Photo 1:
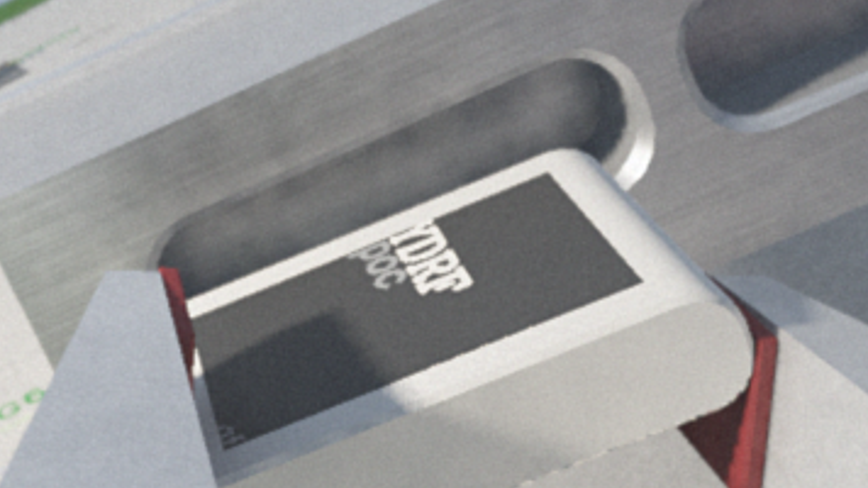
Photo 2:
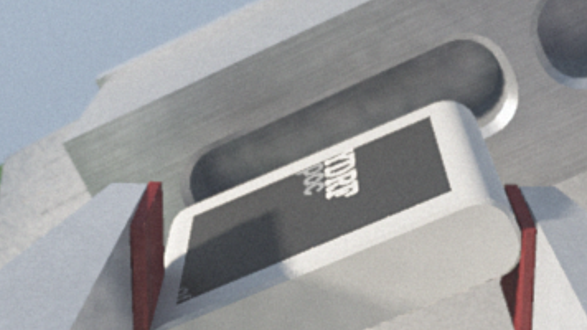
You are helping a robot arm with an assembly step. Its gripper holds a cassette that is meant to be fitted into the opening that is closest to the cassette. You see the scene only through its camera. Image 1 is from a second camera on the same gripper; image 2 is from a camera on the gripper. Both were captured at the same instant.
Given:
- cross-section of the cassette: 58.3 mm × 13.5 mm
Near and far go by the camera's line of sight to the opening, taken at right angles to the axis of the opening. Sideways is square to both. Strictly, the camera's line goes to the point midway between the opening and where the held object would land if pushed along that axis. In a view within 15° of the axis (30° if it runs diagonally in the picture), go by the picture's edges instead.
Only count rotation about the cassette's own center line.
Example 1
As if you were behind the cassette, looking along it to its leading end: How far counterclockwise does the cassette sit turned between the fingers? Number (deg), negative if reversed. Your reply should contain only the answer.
24
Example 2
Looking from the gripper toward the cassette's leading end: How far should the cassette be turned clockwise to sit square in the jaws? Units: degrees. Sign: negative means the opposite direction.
24
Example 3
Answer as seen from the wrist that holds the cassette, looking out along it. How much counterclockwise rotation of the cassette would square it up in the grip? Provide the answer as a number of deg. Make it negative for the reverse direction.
-24
